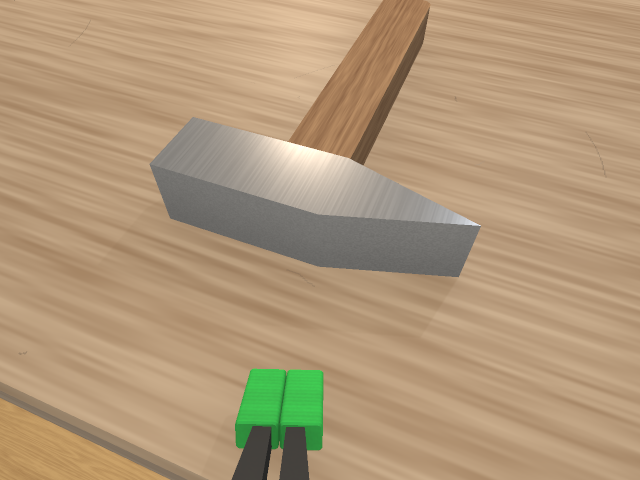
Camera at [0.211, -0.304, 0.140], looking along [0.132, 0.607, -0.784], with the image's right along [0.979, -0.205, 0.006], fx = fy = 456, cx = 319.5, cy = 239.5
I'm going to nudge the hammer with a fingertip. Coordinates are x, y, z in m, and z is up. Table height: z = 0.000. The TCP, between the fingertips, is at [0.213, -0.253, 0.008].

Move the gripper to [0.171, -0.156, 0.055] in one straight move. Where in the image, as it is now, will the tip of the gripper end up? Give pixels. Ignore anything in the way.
[106, 73]

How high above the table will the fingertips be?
0.055 m

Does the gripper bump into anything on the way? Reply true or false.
false

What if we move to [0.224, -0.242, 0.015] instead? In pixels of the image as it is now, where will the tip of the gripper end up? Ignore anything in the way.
[315, 334]
